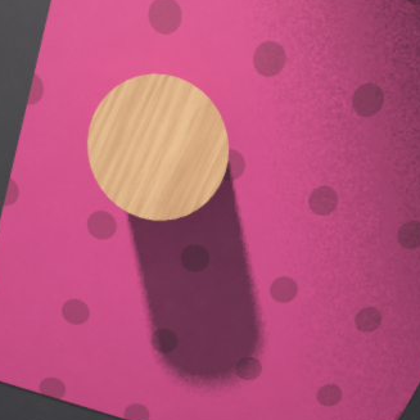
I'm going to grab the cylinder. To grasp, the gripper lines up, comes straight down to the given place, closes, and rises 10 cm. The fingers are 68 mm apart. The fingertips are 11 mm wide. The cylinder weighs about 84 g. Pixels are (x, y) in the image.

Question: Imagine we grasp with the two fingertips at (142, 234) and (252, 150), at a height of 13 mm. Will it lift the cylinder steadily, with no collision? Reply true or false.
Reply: false
